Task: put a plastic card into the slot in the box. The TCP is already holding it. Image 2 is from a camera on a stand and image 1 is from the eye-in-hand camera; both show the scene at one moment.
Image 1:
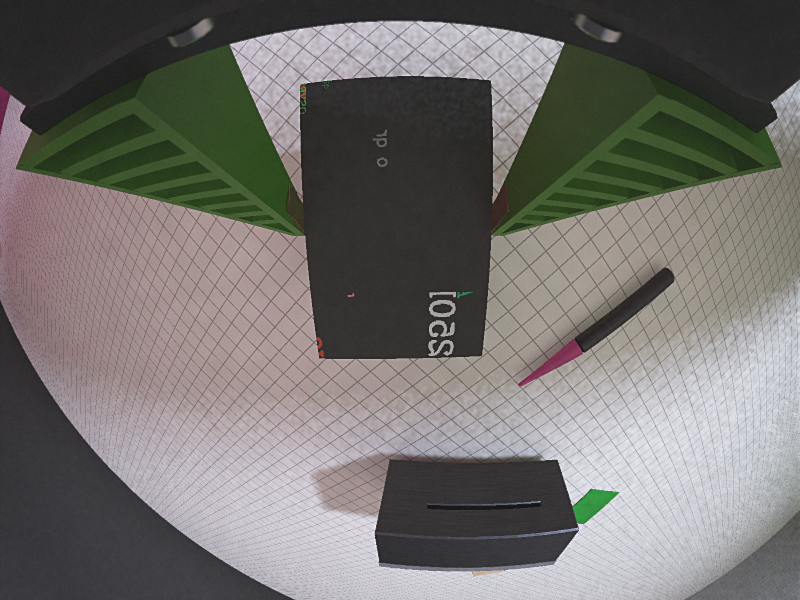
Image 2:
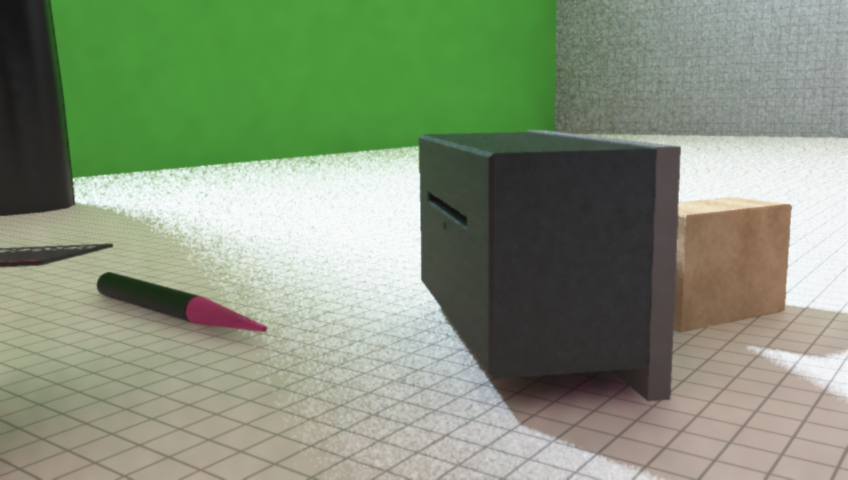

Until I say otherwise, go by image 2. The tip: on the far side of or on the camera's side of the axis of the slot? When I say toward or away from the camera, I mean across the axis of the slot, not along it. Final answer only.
Camera's side
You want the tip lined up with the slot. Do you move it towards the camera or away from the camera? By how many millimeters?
39 mm away
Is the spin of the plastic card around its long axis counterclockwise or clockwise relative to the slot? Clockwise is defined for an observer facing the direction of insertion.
Counterclockwise
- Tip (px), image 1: [400, 358]
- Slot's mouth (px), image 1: [485, 506]
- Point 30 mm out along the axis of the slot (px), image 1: [496, 468]
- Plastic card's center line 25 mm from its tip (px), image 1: [399, 284]
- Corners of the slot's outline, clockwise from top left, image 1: [427, 504], [540, 501], [541, 505], [427, 508]
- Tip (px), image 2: [83, 252]
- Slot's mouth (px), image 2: [444, 208]
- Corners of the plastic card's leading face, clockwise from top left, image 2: [44, 259], [111, 243], [112, 247], [45, 264]
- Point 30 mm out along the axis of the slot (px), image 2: [332, 212]
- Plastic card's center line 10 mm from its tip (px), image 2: [31, 254]
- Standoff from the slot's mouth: 83 mm
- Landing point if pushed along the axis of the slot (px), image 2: [477, 235]
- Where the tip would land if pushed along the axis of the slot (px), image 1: [403, 503]
